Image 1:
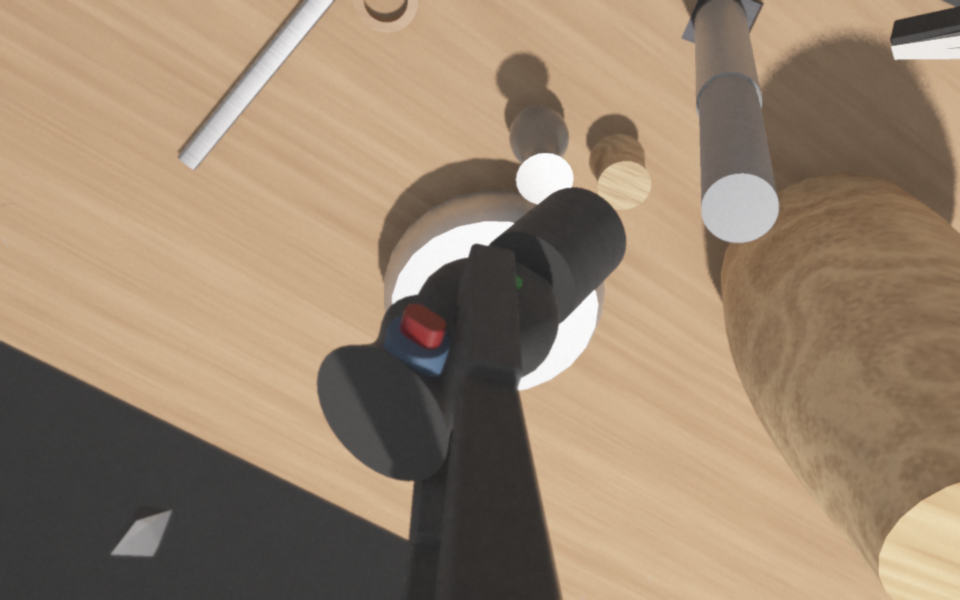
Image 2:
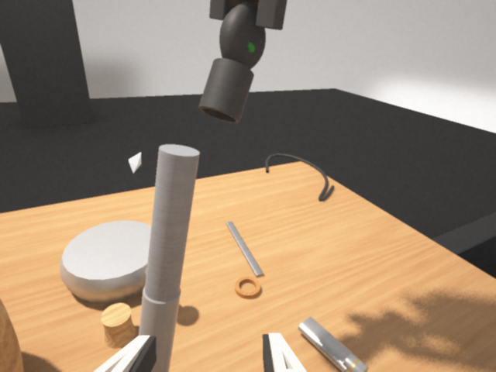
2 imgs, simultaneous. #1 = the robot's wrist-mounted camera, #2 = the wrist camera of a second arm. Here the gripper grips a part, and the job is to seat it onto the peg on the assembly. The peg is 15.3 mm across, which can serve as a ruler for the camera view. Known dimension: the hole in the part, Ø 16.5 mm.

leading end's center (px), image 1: (581, 233)
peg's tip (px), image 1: (739, 208)
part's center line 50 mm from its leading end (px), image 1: (446, 354)
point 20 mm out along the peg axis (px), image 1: (744, 252)
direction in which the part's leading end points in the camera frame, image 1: [0.51, -0.45, 0.73]
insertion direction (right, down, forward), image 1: [0.18, -0.49, 0.86]
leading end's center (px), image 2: (219, 115)
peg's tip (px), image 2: (179, 150)
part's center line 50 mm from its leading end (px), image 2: (251, 13)
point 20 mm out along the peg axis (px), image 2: (186, 97)
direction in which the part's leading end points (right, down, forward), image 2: [-0.30, 0.95, -0.01]
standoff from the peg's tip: 11.9 mm
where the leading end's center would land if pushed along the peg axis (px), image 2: (214, 140)
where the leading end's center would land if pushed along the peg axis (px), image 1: (586, 208)

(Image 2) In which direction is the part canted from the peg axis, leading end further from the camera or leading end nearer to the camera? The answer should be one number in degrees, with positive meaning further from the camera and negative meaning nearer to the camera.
-19

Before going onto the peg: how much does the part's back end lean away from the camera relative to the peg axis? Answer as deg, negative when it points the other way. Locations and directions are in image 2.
19

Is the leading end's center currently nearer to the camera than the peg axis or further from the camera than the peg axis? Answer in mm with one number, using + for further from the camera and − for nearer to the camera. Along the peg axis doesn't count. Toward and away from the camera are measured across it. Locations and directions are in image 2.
27.8

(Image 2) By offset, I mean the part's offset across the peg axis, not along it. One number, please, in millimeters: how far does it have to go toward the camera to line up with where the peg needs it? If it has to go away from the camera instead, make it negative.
+27.8 mm

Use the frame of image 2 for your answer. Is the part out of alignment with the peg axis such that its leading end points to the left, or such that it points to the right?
left

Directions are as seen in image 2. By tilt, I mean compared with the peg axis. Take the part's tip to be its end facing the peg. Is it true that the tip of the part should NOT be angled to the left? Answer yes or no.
yes

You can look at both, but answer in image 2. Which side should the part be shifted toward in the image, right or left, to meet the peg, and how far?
Left, 14.0 mm

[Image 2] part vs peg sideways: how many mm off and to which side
14.0 mm, right
